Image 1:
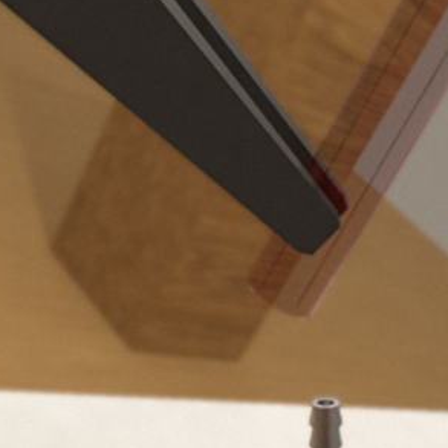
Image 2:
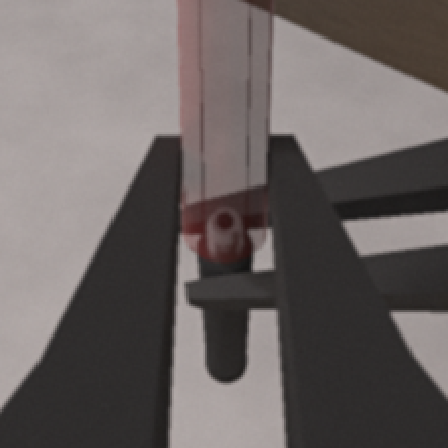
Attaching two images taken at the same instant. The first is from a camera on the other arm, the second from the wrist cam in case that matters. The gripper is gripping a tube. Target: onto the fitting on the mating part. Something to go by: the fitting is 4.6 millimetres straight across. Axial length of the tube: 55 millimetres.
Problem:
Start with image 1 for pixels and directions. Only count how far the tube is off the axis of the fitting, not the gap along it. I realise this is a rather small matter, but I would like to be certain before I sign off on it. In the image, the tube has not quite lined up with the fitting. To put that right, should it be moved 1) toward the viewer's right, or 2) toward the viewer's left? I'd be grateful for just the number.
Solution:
1

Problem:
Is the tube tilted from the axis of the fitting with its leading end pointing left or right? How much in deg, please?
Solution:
30° left

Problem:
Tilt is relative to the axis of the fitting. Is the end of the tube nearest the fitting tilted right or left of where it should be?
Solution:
left

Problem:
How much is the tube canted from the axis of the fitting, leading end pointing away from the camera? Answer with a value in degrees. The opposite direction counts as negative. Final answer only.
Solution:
+5

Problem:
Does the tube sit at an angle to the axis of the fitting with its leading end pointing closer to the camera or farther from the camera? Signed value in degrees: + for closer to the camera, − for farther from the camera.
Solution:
-5

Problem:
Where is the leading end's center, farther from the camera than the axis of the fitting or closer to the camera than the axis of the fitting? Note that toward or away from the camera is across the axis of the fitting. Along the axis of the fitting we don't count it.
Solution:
Farther
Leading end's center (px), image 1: (278, 298)
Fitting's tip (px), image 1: (325, 402)
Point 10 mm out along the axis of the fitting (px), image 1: (325, 326)
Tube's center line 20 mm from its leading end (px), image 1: (364, 150)
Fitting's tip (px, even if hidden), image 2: (225, 221)
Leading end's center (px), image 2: (224, 235)
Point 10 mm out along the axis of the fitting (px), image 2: (224, 195)
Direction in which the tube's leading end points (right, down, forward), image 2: [-0.01, 0.78, 0.63]
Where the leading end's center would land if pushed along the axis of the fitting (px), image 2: (225, 267)
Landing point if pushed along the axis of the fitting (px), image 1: (280, 400)
